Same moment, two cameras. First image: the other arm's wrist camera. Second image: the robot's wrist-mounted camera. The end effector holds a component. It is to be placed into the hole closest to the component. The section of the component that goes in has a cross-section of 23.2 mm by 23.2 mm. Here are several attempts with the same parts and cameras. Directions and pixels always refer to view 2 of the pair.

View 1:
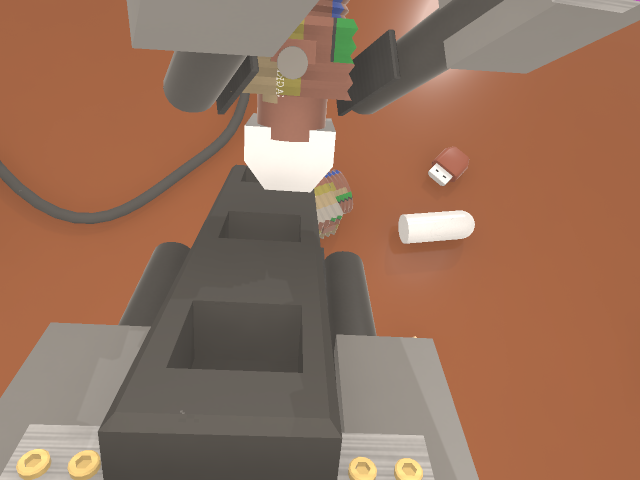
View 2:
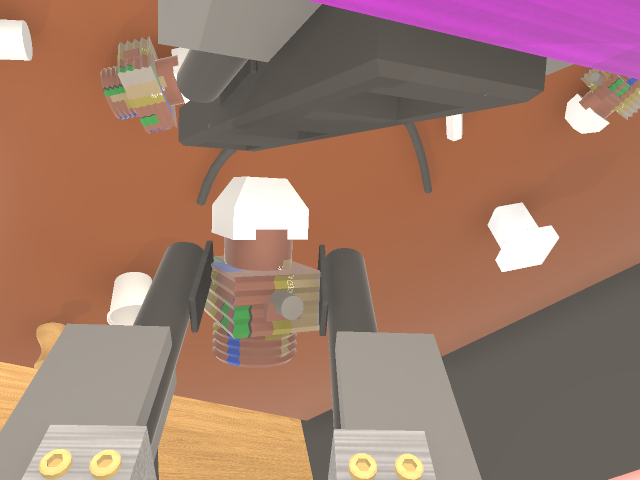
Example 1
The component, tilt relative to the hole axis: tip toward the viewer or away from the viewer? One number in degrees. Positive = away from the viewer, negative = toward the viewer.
-0.1
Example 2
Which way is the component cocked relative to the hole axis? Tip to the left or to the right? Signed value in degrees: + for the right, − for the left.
-0.1
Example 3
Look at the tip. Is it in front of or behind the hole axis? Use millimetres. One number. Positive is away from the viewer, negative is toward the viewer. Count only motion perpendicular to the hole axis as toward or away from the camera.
-5.8
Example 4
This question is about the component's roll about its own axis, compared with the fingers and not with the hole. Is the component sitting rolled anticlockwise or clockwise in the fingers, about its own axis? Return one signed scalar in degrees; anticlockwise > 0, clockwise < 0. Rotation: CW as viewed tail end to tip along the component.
-24.1
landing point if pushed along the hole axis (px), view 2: (261,130)

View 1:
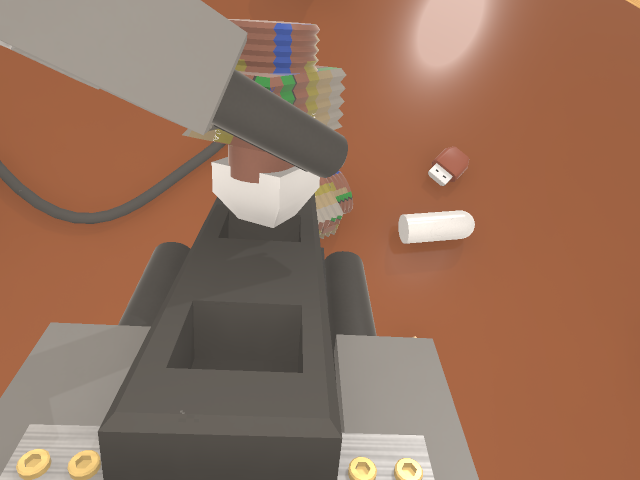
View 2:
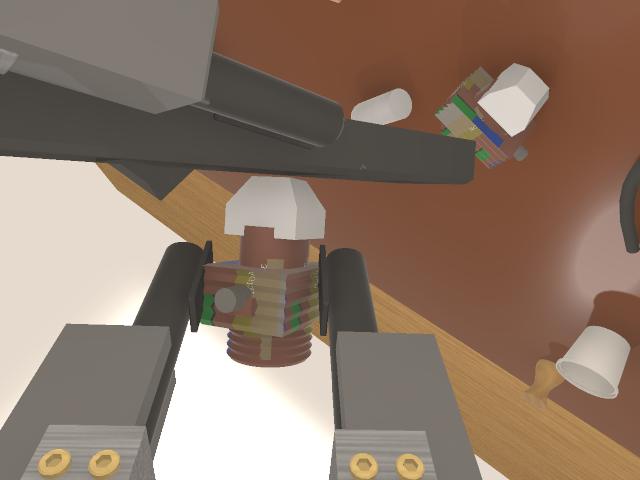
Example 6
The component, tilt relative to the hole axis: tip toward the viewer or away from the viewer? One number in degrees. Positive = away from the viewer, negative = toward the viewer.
2.4
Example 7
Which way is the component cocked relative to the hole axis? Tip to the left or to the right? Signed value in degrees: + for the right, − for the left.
1.4
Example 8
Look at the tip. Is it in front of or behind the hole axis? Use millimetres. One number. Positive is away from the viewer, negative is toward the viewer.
2.9
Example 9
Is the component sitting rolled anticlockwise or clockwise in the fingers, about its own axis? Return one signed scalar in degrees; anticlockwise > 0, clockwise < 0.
24.3
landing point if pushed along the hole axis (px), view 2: (279,173)

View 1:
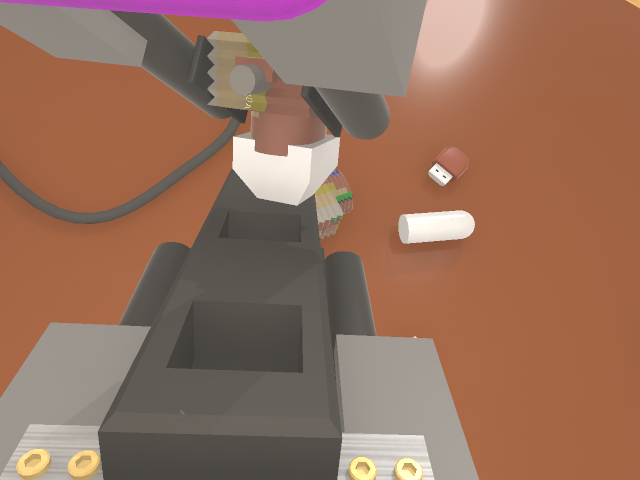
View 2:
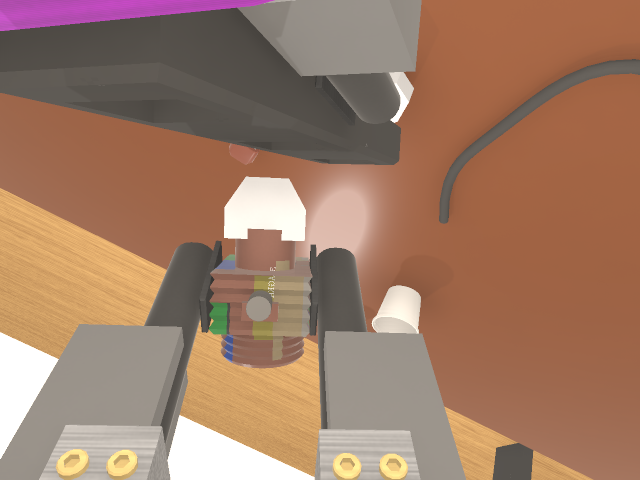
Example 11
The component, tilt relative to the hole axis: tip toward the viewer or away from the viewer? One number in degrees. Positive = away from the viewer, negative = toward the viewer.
0.0
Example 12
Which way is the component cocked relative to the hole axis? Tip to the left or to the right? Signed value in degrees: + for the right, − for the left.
0.0
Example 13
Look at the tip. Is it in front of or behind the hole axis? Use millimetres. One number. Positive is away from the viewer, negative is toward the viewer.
3.0
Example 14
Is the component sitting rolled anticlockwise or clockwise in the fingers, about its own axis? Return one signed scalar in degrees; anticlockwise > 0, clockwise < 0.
0.0
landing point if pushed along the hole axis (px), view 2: (269,146)
